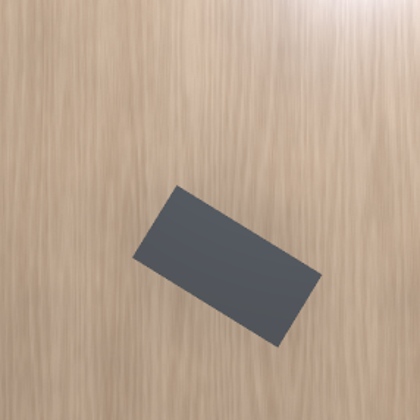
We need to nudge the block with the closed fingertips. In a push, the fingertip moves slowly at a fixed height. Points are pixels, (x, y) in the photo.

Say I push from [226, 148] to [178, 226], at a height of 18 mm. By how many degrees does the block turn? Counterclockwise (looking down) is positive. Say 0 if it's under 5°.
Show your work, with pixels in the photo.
In the photo, it goes mostly down.
The center of mass is at [224, 263].
The push's line passes left of the center of mass.
Pushing down, left of the center of mass, turns it counterclockwise.
Answer: 27
